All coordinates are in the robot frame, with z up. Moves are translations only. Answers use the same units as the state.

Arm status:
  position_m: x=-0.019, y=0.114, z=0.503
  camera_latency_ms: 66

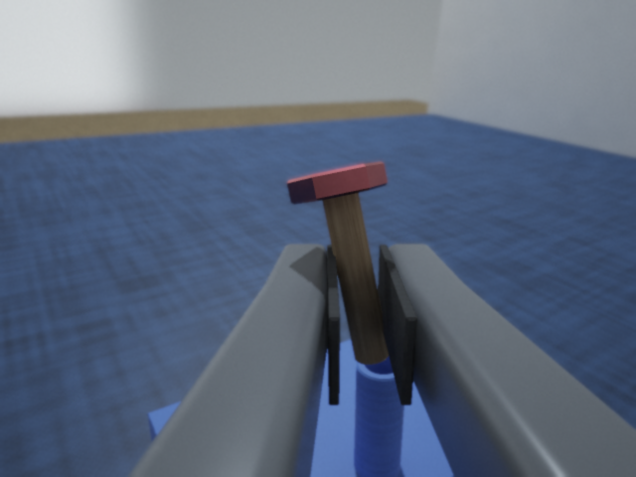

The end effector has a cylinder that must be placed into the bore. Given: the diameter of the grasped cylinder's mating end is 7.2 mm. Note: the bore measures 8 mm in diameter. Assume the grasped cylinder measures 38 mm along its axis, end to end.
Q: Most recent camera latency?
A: 66 ms
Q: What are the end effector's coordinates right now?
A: x=-0.019, y=0.114, z=0.503
